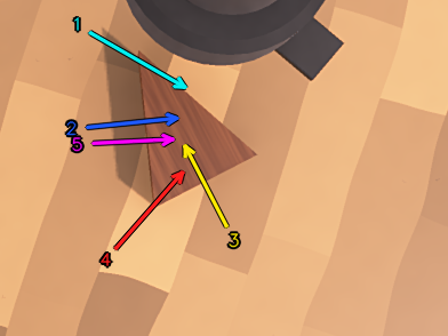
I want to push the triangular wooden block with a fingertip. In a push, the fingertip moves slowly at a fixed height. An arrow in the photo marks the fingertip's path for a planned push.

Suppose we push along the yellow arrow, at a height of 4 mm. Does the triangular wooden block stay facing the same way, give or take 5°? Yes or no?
Yes

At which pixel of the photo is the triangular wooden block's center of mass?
(181, 138)
